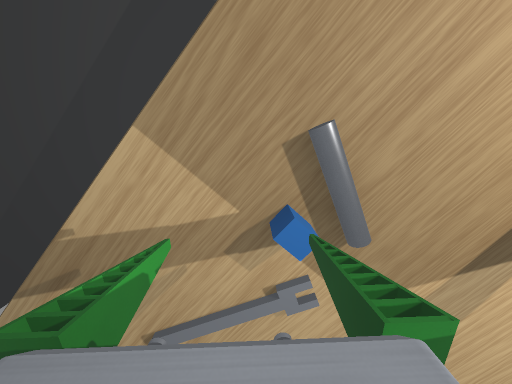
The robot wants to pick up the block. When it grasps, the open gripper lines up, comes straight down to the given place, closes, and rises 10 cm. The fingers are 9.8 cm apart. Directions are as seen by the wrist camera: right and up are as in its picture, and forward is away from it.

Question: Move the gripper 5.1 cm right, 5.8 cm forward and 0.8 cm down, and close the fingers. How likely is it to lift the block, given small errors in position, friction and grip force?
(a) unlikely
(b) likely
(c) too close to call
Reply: b

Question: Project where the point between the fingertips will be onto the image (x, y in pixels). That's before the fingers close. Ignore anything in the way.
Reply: [295, 234]
